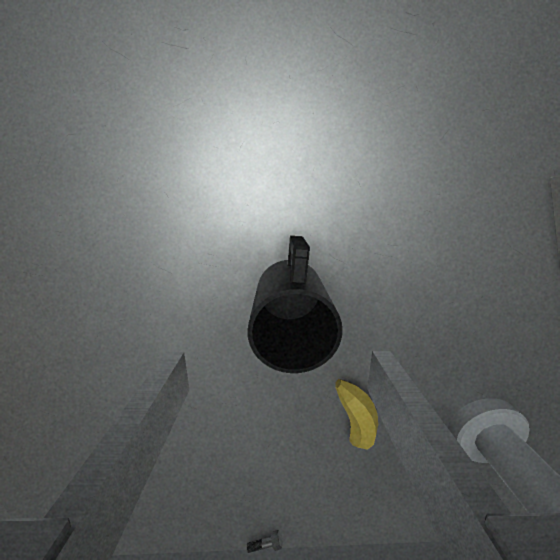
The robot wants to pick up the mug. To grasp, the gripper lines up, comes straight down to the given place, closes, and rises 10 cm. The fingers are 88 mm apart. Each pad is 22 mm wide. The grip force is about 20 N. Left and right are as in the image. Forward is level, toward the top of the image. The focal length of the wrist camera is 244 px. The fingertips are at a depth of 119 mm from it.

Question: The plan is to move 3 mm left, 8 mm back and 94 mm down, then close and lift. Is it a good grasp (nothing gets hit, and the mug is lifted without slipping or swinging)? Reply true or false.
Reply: false

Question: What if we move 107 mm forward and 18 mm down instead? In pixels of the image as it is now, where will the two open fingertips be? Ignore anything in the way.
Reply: [173, 128] and [381, 128]

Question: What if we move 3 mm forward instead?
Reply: [187, 365] and [369, 364]

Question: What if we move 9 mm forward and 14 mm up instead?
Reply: [173, 373] and [383, 372]

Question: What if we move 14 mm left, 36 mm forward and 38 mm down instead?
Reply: [179, 276] and [329, 275]

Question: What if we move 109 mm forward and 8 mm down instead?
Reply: [160, 112] and [394, 113]

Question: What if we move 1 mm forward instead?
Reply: [187, 367] and [369, 366]

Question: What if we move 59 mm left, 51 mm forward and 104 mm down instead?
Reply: [153, 235] and [260, 235]

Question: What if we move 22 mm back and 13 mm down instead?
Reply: [200, 388] and [356, 387]
